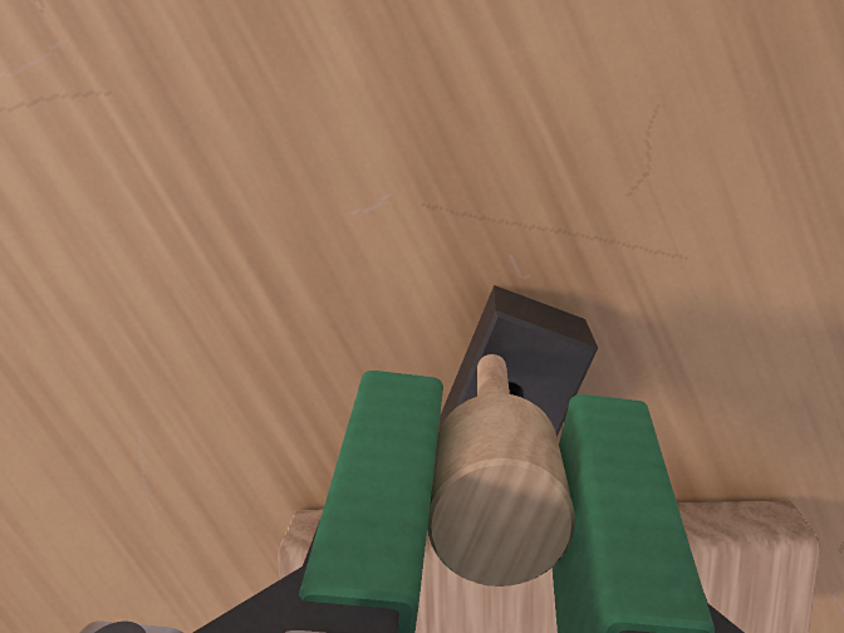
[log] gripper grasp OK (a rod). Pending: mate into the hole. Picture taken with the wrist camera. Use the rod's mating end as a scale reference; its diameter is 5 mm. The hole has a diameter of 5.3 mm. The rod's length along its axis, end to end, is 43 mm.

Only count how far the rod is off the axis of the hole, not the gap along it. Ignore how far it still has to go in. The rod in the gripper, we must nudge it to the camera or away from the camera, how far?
Away from the camera, 7.4 mm.
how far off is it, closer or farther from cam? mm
closer, 7.4 mm
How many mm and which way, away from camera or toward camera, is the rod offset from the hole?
7.4 mm toward the camera.
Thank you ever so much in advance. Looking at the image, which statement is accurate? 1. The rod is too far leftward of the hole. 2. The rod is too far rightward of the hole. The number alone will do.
1
